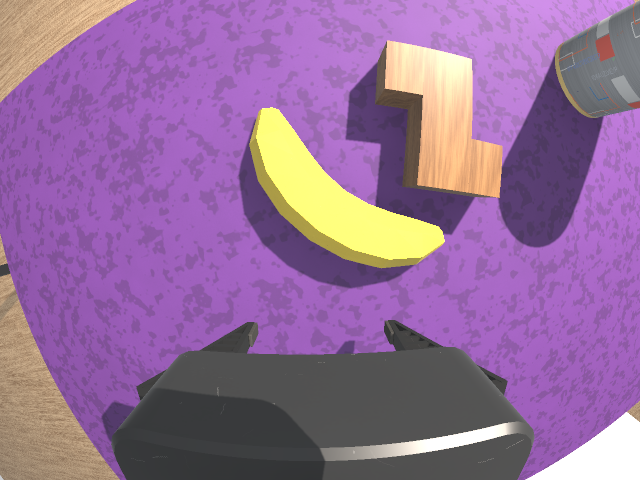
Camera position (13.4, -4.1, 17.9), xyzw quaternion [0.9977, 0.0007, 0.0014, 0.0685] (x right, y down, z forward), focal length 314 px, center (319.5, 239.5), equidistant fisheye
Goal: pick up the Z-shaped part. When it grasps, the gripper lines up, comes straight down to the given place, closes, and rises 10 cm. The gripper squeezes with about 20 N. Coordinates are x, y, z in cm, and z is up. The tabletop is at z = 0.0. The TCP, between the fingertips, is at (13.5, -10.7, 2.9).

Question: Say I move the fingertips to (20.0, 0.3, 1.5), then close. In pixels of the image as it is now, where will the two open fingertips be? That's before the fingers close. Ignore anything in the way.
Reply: (380, 118) and (488, 127)

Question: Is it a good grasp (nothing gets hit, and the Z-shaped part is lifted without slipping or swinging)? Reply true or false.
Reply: true
